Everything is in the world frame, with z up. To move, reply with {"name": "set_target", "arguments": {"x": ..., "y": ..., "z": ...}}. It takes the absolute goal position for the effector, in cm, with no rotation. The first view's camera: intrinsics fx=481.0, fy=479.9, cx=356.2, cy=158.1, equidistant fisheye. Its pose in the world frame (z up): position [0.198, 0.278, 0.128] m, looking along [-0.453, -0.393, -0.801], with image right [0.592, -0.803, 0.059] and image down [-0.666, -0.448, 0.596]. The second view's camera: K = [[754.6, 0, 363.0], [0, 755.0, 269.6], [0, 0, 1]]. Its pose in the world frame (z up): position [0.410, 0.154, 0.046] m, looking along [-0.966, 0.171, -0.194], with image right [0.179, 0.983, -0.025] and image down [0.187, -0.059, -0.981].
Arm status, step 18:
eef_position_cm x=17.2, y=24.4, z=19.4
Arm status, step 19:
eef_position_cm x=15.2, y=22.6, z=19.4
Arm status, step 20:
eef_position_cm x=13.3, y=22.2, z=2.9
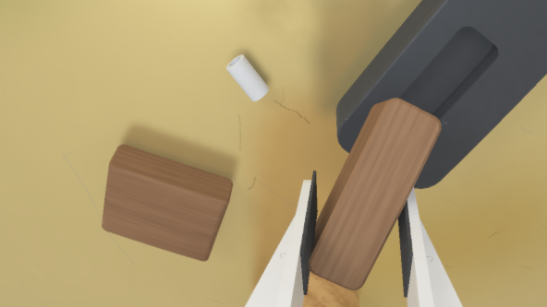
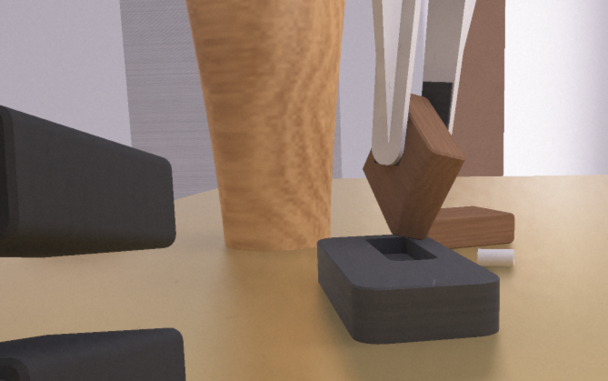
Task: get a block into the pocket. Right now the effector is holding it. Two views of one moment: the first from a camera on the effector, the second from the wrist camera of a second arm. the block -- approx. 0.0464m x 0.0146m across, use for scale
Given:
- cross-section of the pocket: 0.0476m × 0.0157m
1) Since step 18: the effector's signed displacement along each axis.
x=-3.9, y=-2.2, z=-16.5
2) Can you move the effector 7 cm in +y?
{"name": "set_target", "arguments": {"x": 13.3, "y": 29.2, "z": 2.9}}
